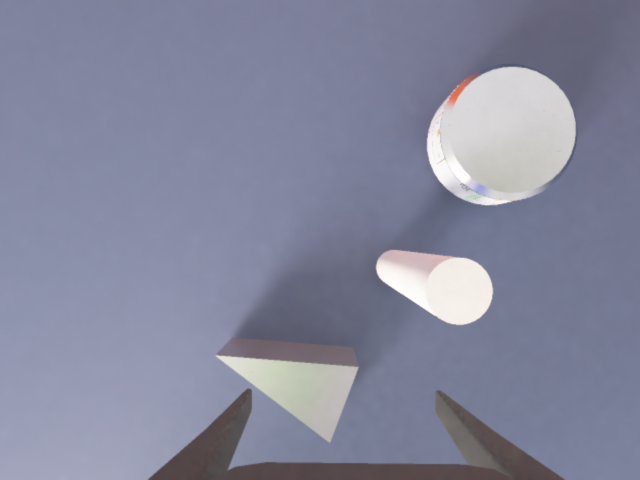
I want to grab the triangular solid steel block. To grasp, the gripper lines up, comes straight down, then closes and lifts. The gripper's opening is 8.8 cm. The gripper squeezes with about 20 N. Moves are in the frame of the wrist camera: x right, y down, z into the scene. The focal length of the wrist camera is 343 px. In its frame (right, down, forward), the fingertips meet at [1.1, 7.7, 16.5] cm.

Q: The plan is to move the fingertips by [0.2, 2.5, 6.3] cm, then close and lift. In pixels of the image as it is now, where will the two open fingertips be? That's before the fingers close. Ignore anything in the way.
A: [273, 392] and [406, 393]

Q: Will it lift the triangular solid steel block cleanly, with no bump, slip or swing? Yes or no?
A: No

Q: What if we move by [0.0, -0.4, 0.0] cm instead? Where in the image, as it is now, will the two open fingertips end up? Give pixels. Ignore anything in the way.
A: [251, 392] and [435, 393]

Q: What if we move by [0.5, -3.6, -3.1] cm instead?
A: [249, 344] and [476, 346]

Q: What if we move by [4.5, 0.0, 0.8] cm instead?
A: [345, 392] and [520, 393]

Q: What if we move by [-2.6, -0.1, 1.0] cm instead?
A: [204, 389] and [377, 390]

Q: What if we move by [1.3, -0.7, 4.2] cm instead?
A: [287, 354] and [433, 355]

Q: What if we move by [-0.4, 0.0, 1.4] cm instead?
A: [249, 386] and [418, 388]
